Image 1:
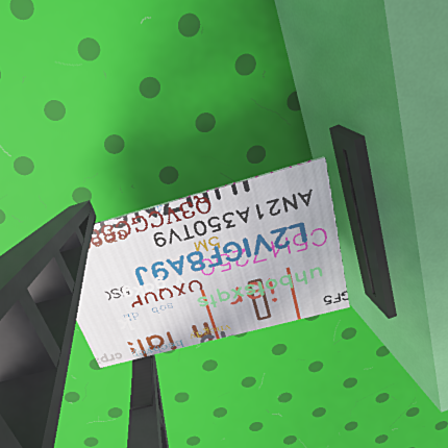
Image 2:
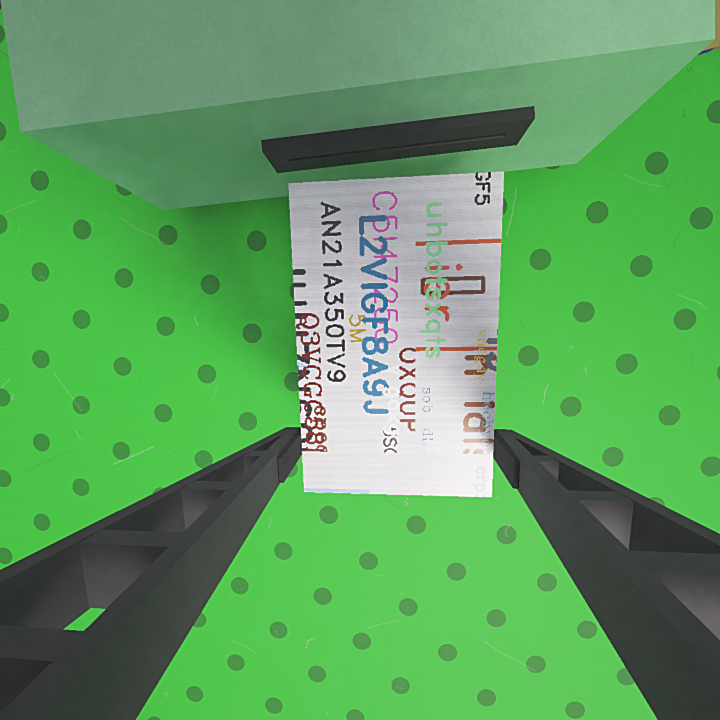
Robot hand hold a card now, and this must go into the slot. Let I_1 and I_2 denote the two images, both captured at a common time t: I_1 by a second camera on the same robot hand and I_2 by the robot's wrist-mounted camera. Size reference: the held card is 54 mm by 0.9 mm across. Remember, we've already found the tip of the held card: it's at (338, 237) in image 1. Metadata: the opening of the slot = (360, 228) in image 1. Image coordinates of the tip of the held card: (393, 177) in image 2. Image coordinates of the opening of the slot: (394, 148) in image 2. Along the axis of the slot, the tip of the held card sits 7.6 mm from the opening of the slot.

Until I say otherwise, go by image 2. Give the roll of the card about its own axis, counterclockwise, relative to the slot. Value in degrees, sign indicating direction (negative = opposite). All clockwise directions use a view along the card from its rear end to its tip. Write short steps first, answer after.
Across its tip, its midline runs from (294, 183) to (497, 171)
Matched to the slot, that would run from (293, 182) to (496, 172)
So it's rolled about 1° counterclockwise
Answer: 1
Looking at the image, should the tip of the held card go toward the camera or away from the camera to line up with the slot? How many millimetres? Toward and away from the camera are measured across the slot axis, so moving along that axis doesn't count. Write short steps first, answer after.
Image 2: tip at (393, 177), slot at (394, 148)
Image 1: tip at (338, 237), slot at (360, 228)
Let g be the gap along the axis, d the offset away from image 2's camera, and s the offset to the right in image 2
s ≈ -0.8 mm
In image 2 it looks 6.2 mm out along the axis: 0.9 g + 0.44 d = 6.2
In image 1 it looks 0.1 mm across the axis (down is positive): -0.63 d + 0.78 s = 0.1
Solving: g = 7.5 mm, d = -1.1 mm
Answer: Away, 1.1 mm
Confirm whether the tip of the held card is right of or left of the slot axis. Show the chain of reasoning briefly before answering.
Tip at (393, 177), slot at (394, 148)
Gap along the axis ≈ 7.6 mm
Pushed straight in, it lands at (390, 146)
Its miss has a component of 3.2 px left
Scale that way ≈ 4.0 px/mm
Offset = 3.2 / 4.0 = 0.8 mm
Answer: Left
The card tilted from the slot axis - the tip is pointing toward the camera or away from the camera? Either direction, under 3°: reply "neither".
Toward
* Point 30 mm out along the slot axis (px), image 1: (266, 263)
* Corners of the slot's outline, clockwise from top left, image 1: (343, 152), (346, 154), (374, 293), (372, 290)
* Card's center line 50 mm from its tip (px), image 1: (177, 280)
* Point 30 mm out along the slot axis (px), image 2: (402, 268)
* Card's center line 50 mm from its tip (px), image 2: (394, 372)
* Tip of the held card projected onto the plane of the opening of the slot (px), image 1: (362, 228)
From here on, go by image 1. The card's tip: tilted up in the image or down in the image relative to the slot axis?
Down
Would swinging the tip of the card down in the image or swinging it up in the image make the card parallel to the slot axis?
Up
